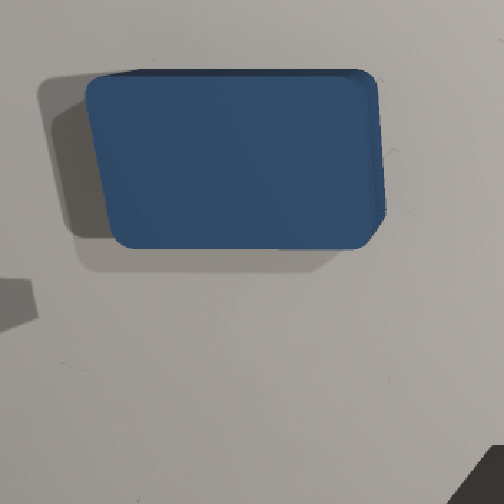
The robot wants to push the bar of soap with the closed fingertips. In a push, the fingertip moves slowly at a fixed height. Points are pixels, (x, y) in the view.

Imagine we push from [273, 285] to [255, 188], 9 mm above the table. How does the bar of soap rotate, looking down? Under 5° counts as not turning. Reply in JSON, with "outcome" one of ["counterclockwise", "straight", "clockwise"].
{"outcome": "straight"}
